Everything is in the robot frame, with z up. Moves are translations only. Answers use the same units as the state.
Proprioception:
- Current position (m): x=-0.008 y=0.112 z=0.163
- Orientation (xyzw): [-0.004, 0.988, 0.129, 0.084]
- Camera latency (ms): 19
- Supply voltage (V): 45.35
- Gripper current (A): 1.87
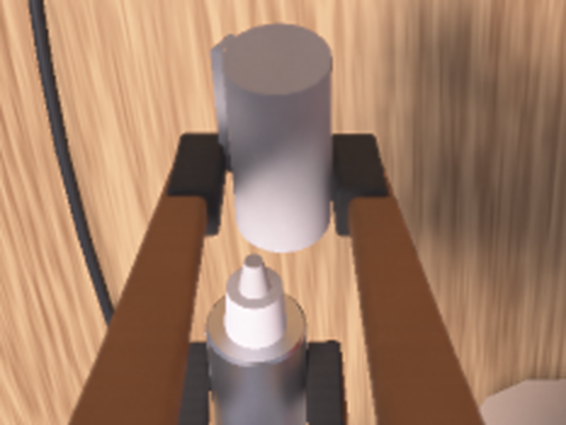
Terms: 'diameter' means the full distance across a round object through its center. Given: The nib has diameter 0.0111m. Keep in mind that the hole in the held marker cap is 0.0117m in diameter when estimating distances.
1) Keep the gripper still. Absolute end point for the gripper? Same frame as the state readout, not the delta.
x=-0.008 y=0.112 z=0.163
